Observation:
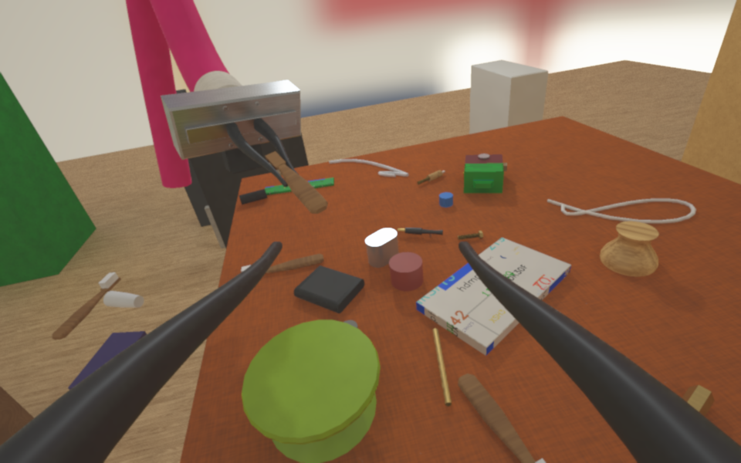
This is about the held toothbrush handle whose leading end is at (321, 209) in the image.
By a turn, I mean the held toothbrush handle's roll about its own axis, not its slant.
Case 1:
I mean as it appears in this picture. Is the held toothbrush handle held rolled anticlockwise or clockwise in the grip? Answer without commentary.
Anticlockwise
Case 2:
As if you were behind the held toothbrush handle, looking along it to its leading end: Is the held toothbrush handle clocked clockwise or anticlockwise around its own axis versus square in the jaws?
Clockwise
